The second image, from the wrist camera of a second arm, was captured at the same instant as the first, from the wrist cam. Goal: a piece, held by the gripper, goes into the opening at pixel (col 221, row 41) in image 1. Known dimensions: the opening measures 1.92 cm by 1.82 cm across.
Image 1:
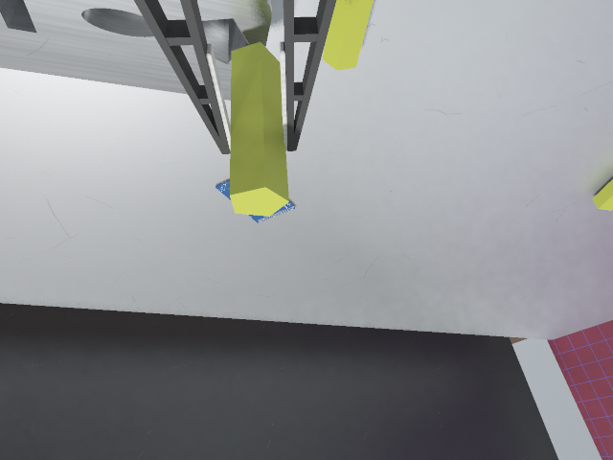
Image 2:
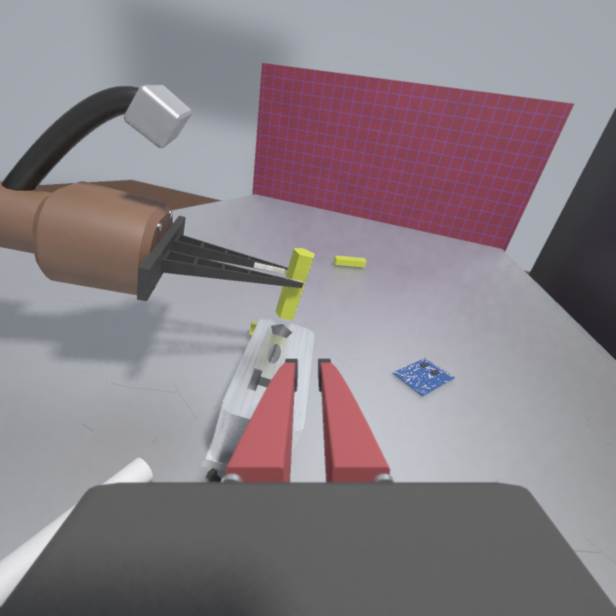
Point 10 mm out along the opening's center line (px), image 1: x=221, y=60
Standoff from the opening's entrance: 9.1 mm
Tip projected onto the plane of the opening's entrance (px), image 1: x=254, y=45
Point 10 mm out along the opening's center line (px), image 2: x=284, y=321
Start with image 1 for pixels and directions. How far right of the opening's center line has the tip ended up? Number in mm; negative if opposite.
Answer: 12.0
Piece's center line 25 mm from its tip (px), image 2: x=293, y=290
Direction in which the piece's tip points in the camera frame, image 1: [-0.08, -0.90, 0.42]
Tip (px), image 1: x=254, y=63
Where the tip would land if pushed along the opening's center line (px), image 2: x=282, y=323
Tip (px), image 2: x=285, y=314
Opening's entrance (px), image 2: x=281, y=330
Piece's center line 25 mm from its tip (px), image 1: x=255, y=115
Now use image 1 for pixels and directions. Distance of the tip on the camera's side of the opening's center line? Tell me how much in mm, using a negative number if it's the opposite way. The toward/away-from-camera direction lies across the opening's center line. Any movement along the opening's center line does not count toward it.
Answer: -0.6
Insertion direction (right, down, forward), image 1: [-0.07, -0.91, 0.41]
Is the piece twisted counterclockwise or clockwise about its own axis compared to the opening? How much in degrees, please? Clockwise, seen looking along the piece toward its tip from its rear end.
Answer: 14° counterclockwise
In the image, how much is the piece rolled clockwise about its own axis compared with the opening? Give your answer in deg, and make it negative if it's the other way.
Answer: -14
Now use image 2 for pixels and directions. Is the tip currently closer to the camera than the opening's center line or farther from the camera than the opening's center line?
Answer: Farther
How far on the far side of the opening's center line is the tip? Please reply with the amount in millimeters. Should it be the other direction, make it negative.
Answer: 12.0
